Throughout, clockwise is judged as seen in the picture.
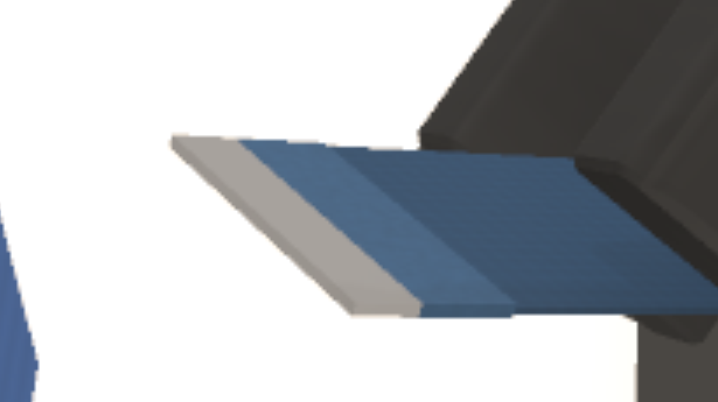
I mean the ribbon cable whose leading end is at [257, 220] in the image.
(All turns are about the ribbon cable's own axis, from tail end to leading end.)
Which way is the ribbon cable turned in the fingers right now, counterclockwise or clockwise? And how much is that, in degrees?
clockwise, 19.5°
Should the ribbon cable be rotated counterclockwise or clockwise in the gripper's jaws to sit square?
counterclockwise
